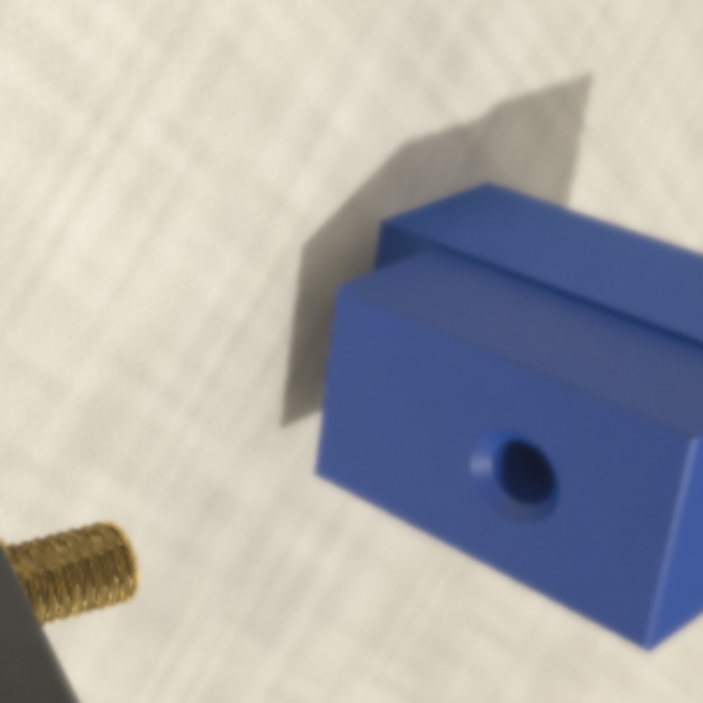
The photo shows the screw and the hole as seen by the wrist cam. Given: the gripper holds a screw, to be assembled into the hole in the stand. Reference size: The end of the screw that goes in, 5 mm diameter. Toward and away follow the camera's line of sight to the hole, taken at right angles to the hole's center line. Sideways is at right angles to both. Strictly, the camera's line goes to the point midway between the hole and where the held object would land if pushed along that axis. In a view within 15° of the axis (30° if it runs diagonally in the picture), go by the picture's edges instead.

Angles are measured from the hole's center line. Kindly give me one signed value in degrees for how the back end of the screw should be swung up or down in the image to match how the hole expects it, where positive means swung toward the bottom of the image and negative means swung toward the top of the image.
+9.8°
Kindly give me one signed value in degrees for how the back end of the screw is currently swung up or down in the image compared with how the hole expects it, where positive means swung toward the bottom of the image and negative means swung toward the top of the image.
-9.8°
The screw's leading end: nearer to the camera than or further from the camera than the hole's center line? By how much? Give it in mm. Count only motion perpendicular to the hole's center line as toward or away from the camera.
11 mm nearer
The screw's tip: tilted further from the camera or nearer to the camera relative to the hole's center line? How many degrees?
9.9° nearer
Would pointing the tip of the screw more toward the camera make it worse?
Yes
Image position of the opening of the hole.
[514, 476]
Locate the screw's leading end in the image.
[119, 560]
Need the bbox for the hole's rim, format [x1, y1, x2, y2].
[483, 443, 546, 509]
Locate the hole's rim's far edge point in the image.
[490, 488]
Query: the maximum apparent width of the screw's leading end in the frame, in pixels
84
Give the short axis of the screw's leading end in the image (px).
37
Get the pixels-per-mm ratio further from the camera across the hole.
10.1
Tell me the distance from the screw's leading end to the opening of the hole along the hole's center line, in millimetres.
48
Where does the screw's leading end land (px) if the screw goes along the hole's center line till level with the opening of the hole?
[568, 343]
